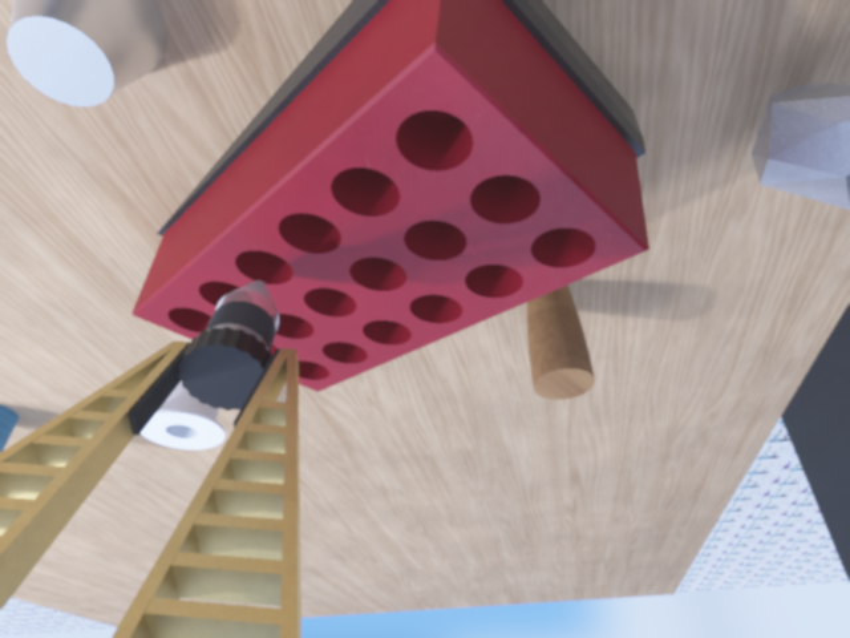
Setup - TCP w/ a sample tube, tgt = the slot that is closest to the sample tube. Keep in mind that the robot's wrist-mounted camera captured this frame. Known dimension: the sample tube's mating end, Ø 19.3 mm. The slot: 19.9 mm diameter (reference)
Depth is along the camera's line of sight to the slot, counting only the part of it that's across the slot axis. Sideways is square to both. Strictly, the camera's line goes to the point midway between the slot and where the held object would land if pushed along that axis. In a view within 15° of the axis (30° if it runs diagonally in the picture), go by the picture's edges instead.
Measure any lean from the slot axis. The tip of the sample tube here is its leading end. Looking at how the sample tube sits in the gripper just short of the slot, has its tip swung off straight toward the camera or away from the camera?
Its tip has swung 23.6° away from the camera.
